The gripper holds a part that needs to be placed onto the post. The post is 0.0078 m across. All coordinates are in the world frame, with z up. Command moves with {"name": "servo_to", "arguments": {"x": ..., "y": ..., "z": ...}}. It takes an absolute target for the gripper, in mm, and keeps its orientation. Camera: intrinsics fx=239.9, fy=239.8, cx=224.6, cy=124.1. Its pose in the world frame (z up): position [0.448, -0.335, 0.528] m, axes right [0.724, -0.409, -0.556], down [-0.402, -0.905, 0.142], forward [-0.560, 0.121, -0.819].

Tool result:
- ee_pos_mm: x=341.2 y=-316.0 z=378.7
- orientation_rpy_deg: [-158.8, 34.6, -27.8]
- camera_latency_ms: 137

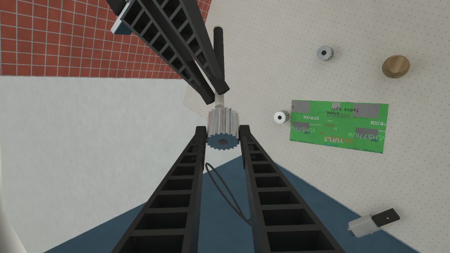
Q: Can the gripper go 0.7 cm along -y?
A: {"name": "servo_to", "arguments": {"x": 341.2, "y": -323.0, "z": 378.7}}

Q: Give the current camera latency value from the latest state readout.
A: 137 ms
